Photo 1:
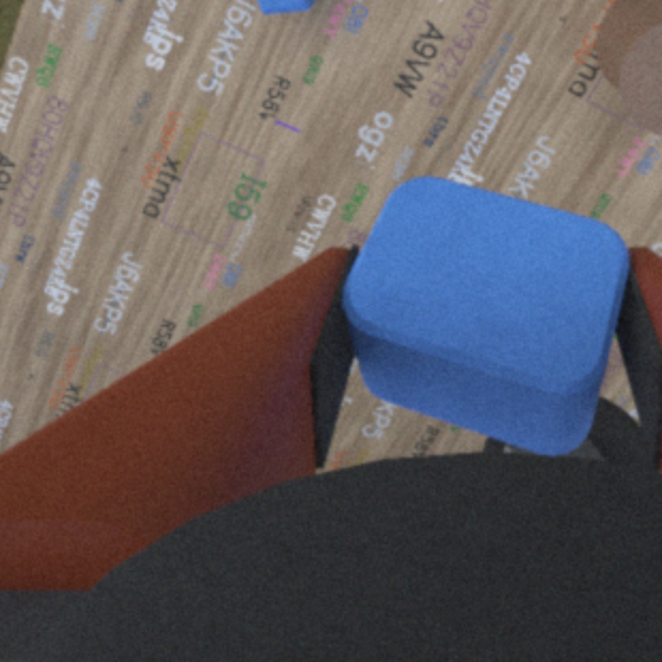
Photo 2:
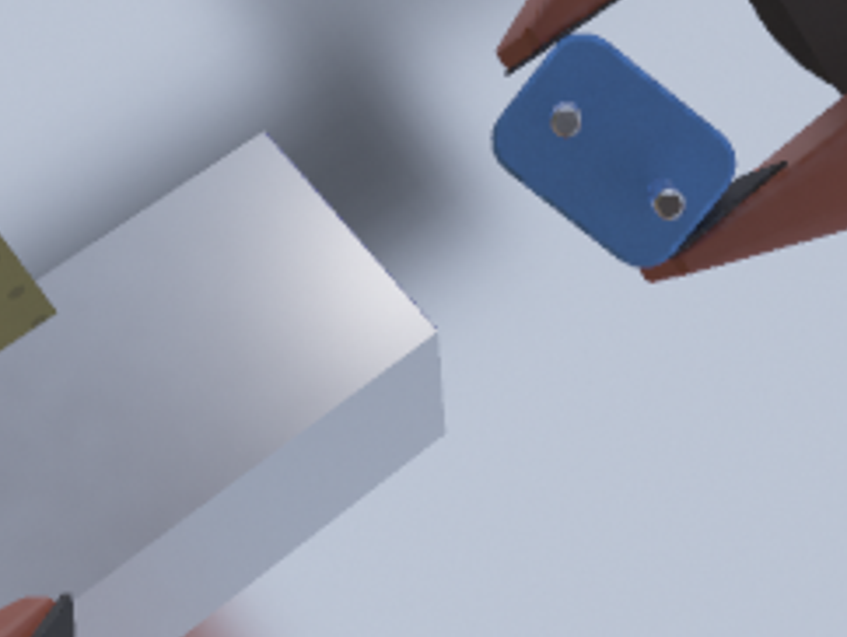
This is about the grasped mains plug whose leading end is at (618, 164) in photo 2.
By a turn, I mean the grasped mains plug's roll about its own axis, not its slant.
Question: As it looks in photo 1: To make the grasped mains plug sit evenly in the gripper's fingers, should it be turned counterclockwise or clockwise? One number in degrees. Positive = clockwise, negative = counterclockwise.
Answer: -18

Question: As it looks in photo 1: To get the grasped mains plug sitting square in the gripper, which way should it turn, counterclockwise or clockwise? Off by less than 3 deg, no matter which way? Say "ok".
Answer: Counterclockwise
